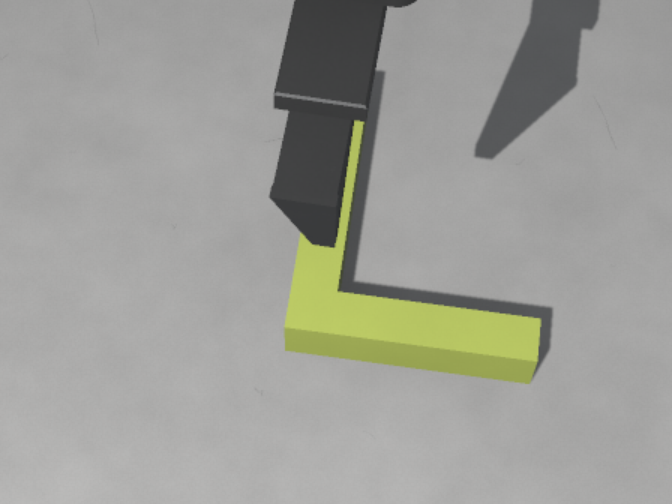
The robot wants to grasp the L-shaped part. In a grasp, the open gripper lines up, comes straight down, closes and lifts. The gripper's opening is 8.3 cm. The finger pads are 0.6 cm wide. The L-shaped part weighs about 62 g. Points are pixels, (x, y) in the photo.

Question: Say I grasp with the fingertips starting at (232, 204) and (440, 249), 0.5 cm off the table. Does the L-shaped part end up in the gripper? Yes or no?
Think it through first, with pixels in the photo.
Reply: Way in: clear.
The fingers overlap it by 1.6 cm from their tips.
Width at the pads: 1.7 cm
Once gripped, the pads press on it head-on.
Weight: about 62 g
Center of mass: (369, 259), 2.3 cm horizontally from the middle of where it's gripped
The pads can hold that.
Answer: Yes
